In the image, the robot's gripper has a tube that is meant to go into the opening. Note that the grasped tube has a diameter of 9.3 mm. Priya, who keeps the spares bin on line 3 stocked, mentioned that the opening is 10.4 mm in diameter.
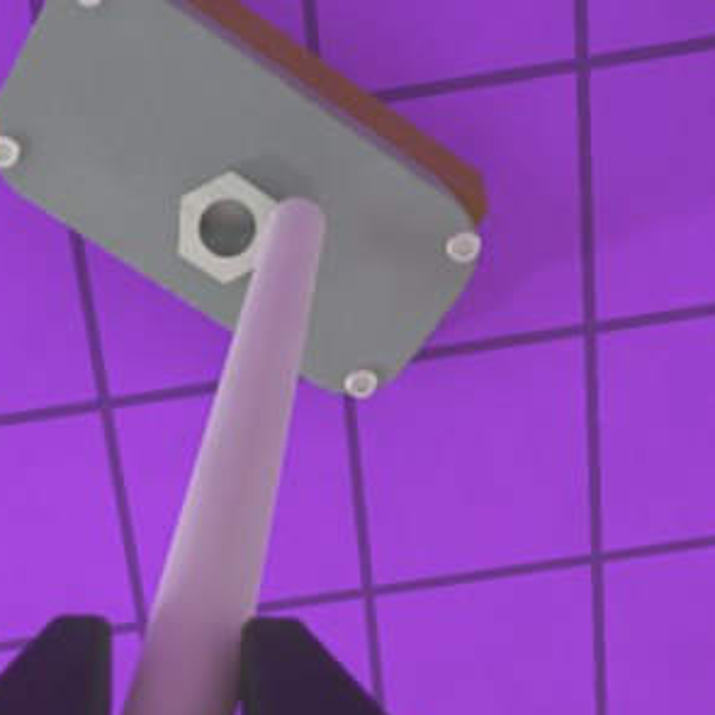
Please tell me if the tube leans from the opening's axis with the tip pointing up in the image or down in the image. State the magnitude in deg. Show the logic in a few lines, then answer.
Tip at [296, 225]
50 mm back along its center line: [267, 347]
If it were straight, that would be at [305, 306]
The difference has a component of 43.0 px down in the image
At about 7.45 px/mm, that's 43.0 / 7.45 = 5.8 mm
Its back end leans asin(5.8 / 50) = 7° that way, so its tip points up in the image
=> 7 deg up
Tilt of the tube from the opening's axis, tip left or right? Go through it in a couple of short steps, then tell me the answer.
Tip at [296, 225]
50 mm back along its center line: [267, 347]
If it were straight, that would be at [305, 306]
The difference has a component of 35.8 px left
At about 7.61 px/mm, that's 35.8 / 7.61 = 4.7 mm
Its back end leans asin(4.7 / 50) = 5° that way, so its tip points right
=> Right
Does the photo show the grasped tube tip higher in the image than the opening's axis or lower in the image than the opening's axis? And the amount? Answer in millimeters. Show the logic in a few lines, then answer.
Tip at [296, 225], opening at [227, 228]
Gap along the axis ≈ 11.6 mm
Pushed straight in, it lands at [295, 211]
Its miss has a component of 18.0 px up in the image
Scale that way ≈ 5.8 px/mm
Offset = 18.0 / 5.8 = 3.1 mm
=> 3.1 mm higher
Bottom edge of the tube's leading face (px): [295, 252]
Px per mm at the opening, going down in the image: 5.7
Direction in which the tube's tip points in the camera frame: [0.17, -0.57, 0.81]
